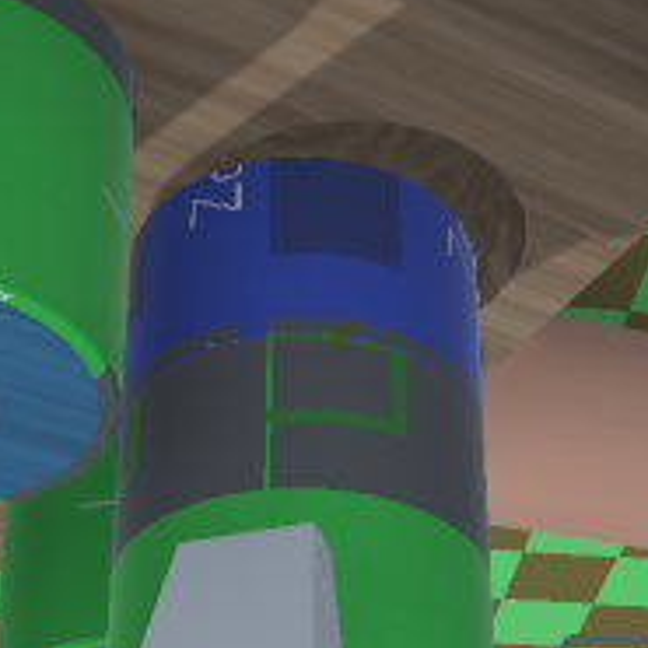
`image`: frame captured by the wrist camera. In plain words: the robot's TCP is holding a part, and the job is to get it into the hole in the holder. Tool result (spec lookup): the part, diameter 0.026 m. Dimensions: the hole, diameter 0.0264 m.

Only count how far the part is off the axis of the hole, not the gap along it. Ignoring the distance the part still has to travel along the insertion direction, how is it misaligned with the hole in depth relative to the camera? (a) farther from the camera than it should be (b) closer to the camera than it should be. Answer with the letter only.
a
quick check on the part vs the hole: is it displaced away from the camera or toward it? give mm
away from the camera, 1.0 mm
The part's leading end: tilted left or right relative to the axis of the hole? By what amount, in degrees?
Right, 1 degree
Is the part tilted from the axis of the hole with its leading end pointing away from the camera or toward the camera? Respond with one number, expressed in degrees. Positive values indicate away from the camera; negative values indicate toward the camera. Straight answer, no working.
0
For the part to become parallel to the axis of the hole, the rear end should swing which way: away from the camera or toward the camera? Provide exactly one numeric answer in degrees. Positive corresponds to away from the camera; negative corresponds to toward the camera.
0
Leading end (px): (303, 272)
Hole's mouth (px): (350, 244)
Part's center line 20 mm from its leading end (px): (301, 496)
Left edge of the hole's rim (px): (175, 247)
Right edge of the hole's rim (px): (525, 240)
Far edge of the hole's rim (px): (350, 349)
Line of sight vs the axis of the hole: 50 degrees
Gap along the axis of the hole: 1.8 mm
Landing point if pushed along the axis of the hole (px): (302, 253)
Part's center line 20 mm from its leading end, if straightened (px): (305, 497)
